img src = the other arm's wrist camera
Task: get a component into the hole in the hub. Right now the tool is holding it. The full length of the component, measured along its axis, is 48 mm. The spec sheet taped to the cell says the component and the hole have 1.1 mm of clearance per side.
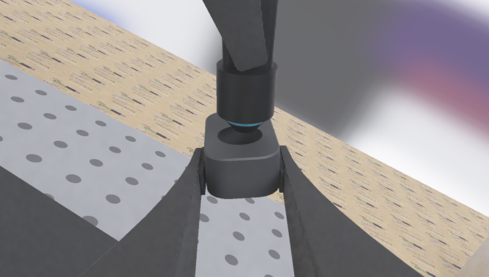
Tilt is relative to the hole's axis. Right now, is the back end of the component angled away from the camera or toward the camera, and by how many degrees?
Toward the camera, 3.7 degrees
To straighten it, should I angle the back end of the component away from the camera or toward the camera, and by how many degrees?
Away from the camera, 3.7 degrees
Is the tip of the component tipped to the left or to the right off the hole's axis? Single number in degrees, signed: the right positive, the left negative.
-3.3
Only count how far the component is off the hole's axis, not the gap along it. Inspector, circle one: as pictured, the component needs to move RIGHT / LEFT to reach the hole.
Left
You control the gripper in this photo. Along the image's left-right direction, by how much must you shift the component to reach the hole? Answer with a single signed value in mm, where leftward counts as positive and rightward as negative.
+2 mm
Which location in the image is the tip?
[244, 127]
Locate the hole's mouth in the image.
[239, 134]
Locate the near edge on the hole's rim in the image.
[240, 144]
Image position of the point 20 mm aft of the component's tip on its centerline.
[246, 77]
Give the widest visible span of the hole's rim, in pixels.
45 px
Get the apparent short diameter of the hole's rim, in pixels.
19 px
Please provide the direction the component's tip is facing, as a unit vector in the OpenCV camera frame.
[-0.03, 0.87, 0.49]
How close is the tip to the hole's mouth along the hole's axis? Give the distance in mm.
3 mm
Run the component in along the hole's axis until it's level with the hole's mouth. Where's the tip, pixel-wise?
[244, 133]
